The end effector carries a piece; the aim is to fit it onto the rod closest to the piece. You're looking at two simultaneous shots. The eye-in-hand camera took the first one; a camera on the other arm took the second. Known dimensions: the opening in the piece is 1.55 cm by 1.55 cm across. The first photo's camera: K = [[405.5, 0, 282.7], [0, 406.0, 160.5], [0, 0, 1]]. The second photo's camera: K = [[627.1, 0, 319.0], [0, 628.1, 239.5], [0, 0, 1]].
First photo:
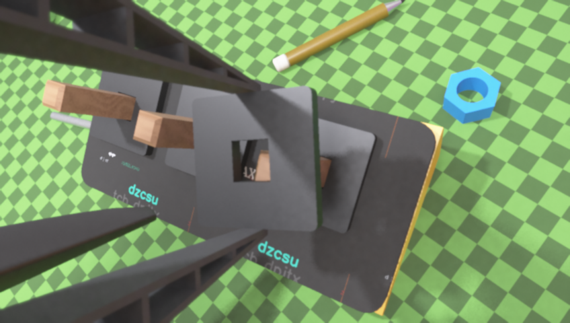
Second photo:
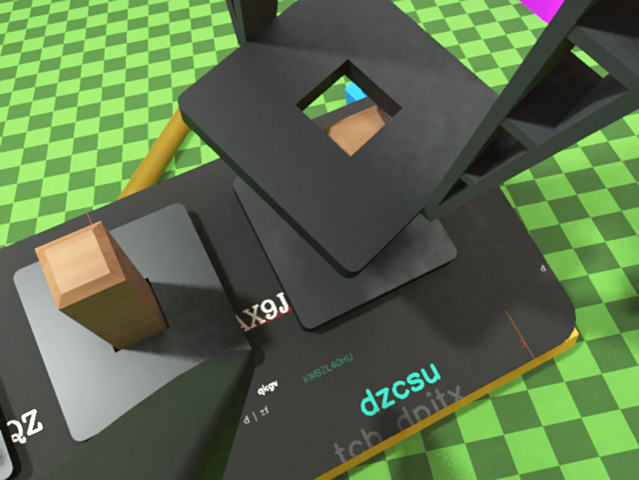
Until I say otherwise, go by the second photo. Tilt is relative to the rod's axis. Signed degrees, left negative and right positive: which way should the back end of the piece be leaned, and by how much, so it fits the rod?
-1.5°

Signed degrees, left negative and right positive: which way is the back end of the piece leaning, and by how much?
+1.5°

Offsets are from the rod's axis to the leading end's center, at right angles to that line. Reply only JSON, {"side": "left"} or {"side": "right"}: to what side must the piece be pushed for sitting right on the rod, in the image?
{"side": "right"}

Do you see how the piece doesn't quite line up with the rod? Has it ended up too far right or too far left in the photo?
It's ended up too far left.

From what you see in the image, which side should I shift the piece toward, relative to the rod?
The right

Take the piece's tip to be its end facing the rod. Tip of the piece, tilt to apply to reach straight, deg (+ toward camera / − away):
2.0°

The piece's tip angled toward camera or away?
away

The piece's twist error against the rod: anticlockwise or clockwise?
The twist error is anticlockwise.

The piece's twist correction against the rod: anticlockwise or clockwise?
The twist correction is clockwise.

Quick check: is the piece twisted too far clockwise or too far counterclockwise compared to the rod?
counterclockwise
